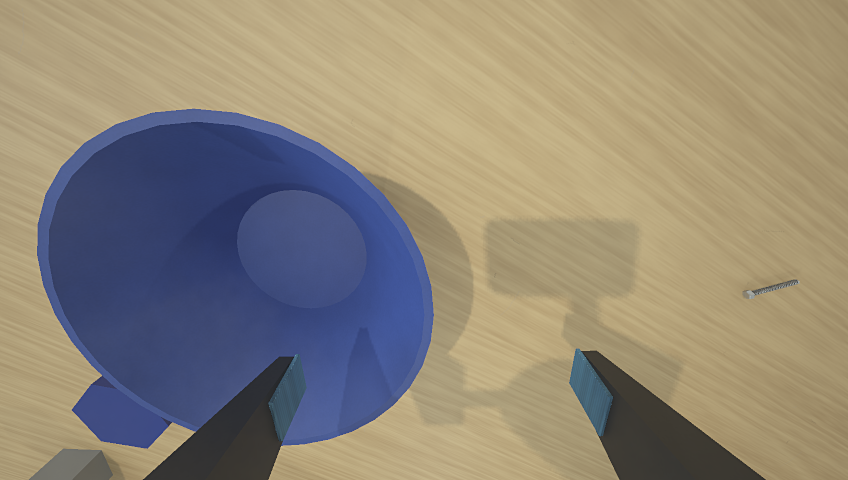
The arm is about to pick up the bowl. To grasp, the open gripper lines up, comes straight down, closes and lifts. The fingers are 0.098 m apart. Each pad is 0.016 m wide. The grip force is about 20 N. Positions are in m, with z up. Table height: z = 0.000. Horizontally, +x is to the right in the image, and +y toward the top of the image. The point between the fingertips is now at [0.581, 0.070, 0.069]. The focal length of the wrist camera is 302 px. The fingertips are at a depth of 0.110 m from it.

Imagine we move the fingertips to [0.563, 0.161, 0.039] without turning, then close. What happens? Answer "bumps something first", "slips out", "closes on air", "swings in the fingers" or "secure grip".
bumps something first

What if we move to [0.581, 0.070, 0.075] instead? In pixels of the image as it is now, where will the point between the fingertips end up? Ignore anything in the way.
[437, 381]

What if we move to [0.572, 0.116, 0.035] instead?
[414, 221]
